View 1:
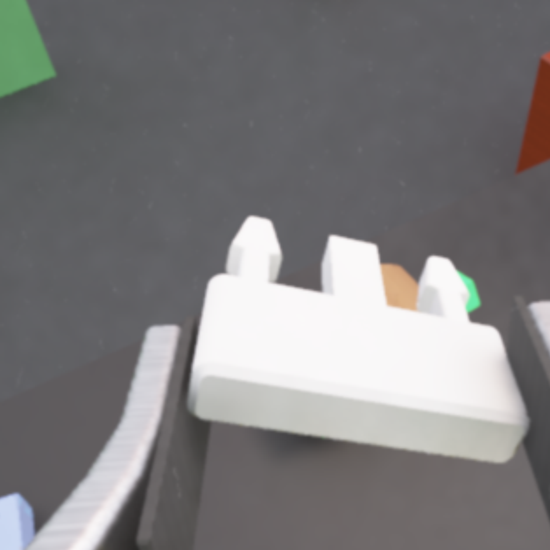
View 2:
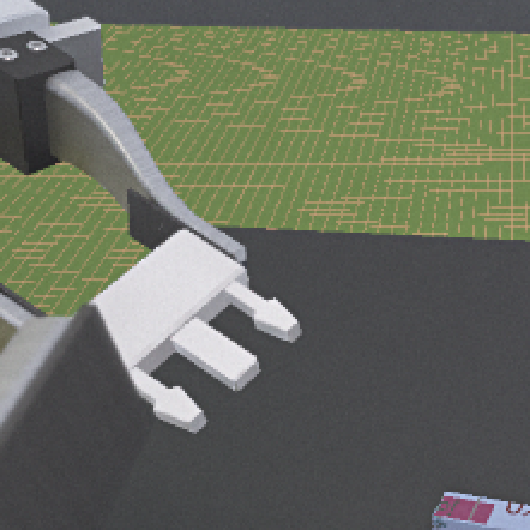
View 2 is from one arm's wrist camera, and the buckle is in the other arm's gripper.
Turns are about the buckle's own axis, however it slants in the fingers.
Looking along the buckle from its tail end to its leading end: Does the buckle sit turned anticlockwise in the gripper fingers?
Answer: No
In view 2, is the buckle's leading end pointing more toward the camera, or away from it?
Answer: Toward
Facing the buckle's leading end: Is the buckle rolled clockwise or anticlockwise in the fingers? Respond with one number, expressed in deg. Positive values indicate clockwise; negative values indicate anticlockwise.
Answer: -17
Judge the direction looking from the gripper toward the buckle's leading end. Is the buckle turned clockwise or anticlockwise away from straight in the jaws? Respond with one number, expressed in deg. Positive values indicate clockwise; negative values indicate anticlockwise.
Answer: 17
